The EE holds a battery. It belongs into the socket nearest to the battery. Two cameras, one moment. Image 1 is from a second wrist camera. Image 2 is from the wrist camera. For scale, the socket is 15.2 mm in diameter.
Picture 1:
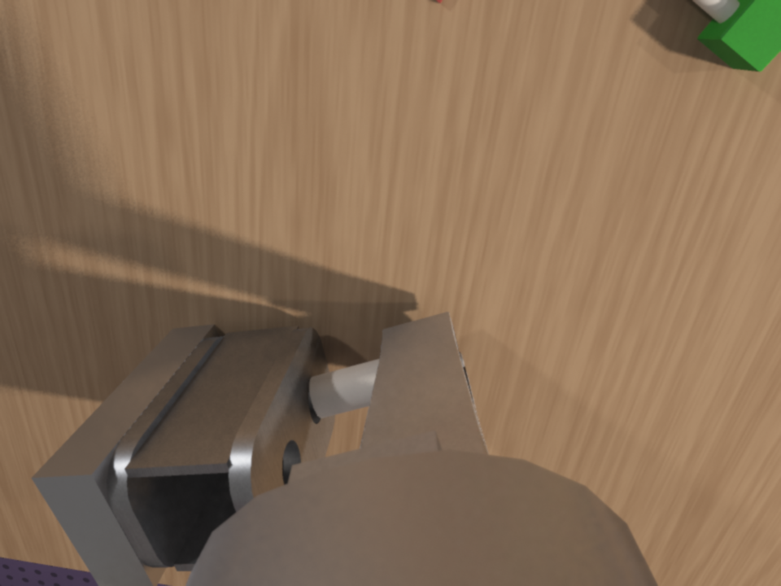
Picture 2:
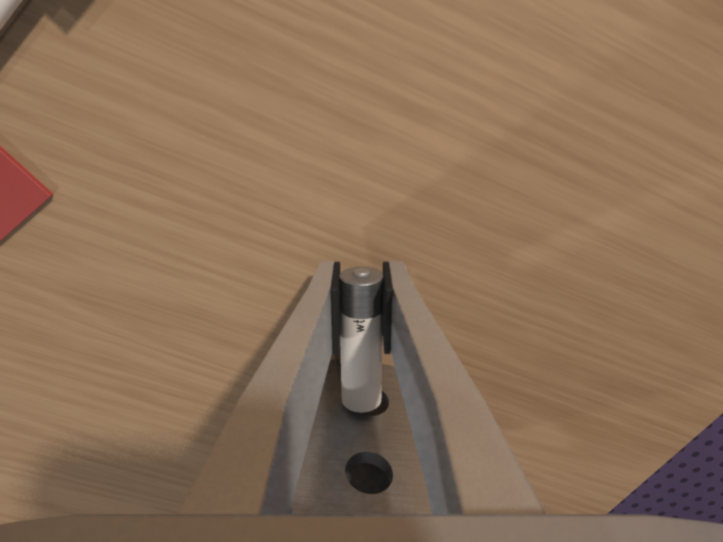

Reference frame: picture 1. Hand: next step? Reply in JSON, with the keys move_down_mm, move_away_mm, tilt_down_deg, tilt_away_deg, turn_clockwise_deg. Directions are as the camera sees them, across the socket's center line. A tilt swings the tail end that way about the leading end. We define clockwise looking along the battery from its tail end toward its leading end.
{"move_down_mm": 1.3, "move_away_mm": 2.9, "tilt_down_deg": 10, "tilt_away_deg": 0, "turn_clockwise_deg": 0}
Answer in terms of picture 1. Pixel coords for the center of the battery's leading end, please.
(316, 397)
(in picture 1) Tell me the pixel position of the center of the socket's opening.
(315, 401)
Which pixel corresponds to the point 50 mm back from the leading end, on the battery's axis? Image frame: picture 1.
(459, 360)
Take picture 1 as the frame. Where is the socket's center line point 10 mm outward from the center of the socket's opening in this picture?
(343, 399)
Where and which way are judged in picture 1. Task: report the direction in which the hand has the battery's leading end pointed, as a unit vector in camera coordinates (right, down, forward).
[-0.95, 0.27, 0.13]
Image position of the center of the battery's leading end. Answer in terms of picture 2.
(361, 399)
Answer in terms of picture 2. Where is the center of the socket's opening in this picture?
(368, 399)
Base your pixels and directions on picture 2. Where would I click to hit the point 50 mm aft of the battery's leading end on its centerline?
(361, 274)
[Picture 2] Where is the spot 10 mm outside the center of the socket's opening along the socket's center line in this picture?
(372, 379)
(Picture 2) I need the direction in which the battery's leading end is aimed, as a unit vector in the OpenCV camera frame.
[0.00, 0.91, 0.41]
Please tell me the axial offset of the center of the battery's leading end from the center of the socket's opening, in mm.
1.2 mm
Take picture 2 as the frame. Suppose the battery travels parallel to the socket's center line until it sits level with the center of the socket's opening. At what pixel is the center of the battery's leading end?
(361, 402)
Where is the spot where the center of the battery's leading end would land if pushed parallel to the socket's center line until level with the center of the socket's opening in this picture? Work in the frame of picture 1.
(313, 397)
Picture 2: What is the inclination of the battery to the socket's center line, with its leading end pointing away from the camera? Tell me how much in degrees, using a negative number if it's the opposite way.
-5
